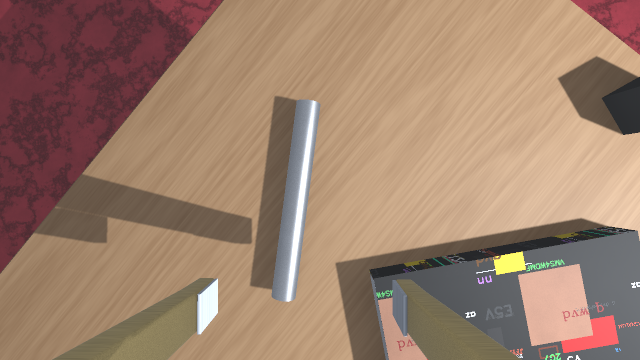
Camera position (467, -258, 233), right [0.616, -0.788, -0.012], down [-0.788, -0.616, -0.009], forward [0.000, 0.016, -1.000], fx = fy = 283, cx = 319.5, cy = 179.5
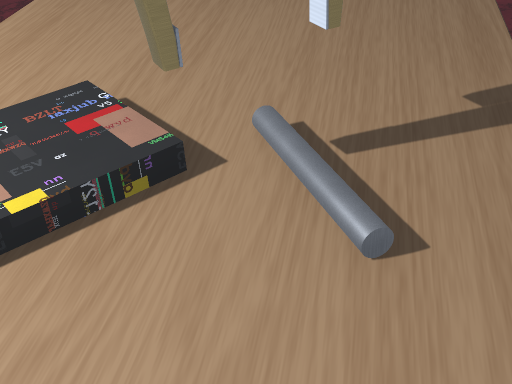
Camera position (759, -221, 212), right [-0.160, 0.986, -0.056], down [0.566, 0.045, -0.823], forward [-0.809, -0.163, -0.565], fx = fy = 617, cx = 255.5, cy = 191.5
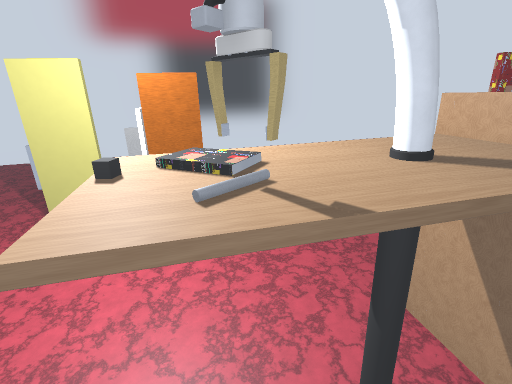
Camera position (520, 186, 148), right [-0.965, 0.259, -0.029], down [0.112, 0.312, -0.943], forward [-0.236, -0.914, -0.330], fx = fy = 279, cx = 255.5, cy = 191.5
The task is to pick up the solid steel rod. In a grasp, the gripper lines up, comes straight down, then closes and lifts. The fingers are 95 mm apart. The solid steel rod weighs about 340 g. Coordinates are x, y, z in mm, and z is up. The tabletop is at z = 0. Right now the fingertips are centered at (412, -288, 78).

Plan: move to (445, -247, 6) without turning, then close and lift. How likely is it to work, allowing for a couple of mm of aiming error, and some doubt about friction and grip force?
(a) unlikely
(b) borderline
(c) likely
c

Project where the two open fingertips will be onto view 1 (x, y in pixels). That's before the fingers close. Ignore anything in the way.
(237, 195) and (355, 196)

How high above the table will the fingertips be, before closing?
6 mm

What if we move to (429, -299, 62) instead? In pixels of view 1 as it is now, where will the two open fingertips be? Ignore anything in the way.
(260, 274) and (418, 275)

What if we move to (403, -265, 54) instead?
(195, 268) and (345, 269)
